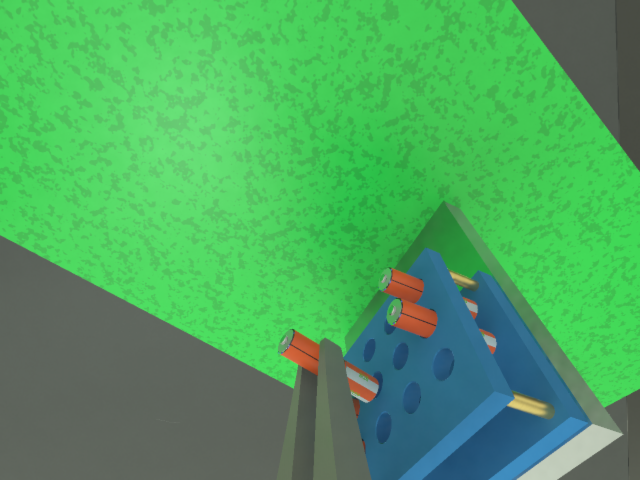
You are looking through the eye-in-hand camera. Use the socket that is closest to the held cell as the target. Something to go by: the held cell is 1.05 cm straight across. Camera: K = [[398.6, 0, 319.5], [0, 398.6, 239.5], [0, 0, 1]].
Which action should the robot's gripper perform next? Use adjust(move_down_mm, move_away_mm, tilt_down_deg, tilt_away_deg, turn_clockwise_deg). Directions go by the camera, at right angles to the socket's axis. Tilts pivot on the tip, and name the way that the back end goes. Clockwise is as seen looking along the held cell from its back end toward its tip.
adjust(-2.7, 2.7, 11, 8, 0)
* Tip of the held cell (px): (370, 390)
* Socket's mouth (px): (375, 384)
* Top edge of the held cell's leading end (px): (374, 378)
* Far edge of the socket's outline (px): (369, 383)
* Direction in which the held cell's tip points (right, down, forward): [0.77, 0.55, 0.32]
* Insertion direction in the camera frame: [0.89, 0.36, 0.26]
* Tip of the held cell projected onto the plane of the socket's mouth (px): (376, 392)
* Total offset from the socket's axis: 3.8 mm
